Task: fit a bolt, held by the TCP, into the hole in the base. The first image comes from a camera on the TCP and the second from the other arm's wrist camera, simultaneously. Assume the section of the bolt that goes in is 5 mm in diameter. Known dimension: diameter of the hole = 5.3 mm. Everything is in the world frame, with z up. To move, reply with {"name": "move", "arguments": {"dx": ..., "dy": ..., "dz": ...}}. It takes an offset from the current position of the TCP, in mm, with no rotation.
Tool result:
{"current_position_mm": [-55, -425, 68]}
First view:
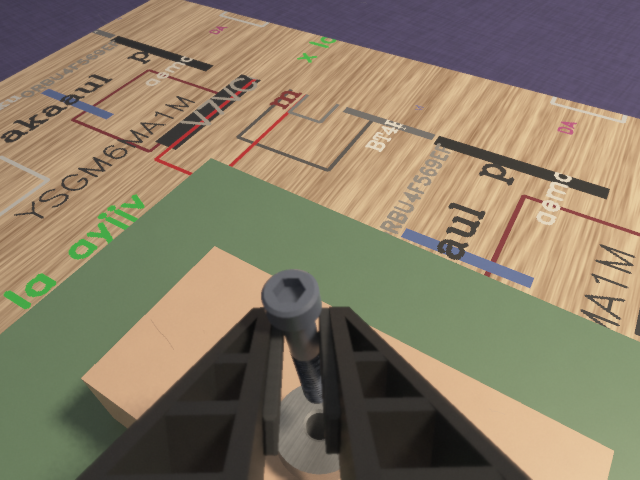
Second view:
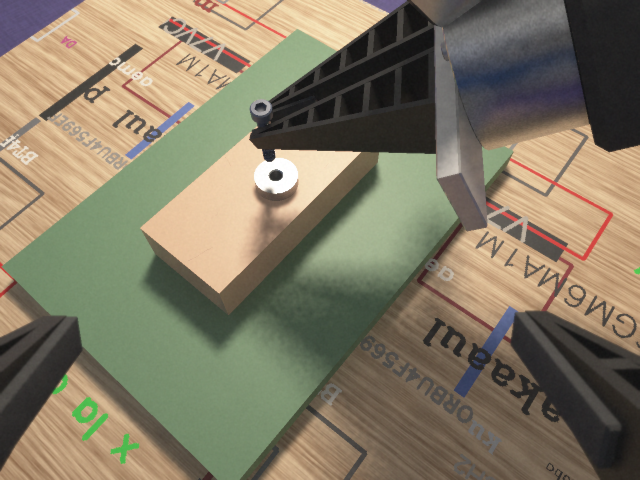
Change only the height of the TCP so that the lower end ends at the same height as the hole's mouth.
{"name": "move", "arguments": {"dx": 0, "dy": 0, "dz": -12}}
